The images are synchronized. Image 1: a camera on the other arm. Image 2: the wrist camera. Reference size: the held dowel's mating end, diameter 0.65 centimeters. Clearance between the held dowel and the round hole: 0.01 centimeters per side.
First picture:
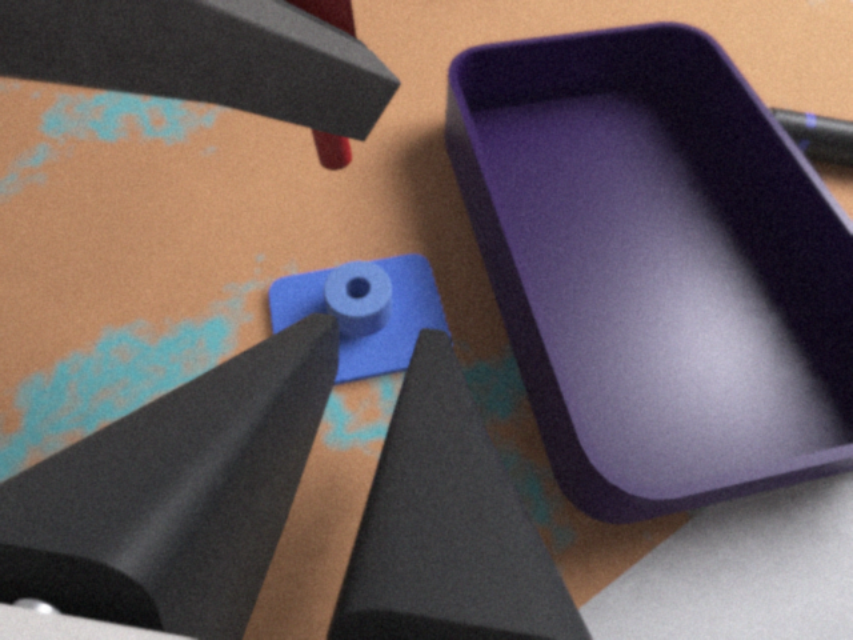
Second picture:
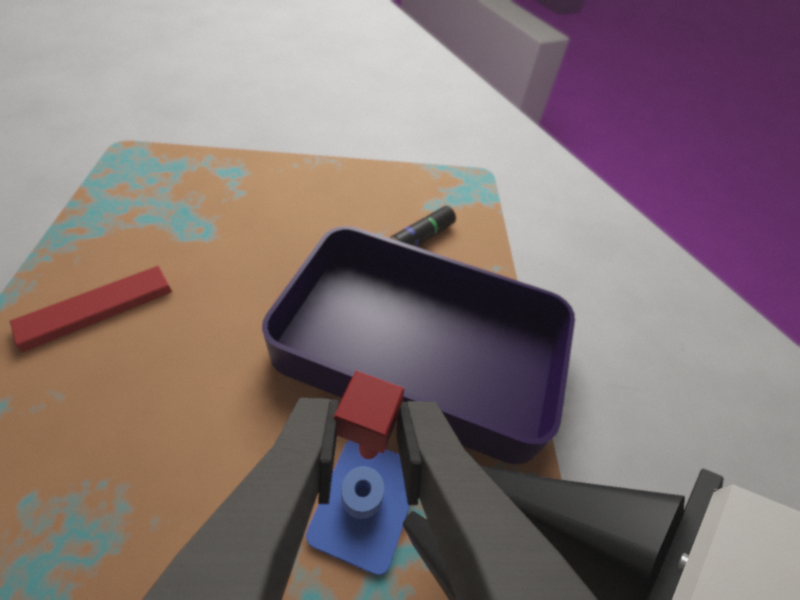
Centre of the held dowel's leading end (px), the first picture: (335, 158)
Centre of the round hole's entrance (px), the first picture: (357, 287)
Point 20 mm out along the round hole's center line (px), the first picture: (349, 241)
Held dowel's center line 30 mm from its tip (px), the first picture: (301, 9)
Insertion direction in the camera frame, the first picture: [-0.02, 0.50, 0.87]
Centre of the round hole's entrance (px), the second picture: (362, 488)
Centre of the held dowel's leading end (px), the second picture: (369, 449)
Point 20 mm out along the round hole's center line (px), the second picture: (364, 473)
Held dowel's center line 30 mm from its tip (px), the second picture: (369, 415)
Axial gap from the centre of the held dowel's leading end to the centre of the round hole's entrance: 48.0 mm
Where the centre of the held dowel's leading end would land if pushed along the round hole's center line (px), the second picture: (365, 490)
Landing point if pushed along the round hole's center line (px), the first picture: (357, 291)
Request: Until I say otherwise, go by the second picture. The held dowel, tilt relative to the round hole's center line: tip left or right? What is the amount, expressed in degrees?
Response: Right, 1.4°
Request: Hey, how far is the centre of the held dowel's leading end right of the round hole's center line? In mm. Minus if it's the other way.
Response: 1.0
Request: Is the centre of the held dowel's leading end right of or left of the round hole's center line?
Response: Right
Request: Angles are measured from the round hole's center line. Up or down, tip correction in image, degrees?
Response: Down 2.3°
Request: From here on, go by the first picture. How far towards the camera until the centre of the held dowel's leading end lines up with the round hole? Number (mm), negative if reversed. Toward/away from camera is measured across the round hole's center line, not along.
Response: -1.1
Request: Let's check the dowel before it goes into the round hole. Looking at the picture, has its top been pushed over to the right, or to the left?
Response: Left
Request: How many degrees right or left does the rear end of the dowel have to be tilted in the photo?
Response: 2.7° right.
